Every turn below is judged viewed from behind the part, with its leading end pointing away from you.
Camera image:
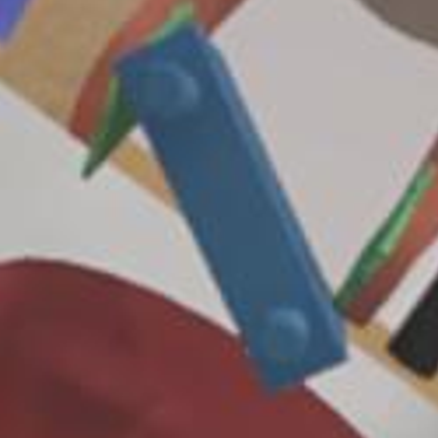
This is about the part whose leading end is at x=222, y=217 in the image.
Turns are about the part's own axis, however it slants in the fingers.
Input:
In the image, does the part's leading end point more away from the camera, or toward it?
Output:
Toward
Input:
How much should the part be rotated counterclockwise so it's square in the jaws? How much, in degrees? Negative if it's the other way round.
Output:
-32
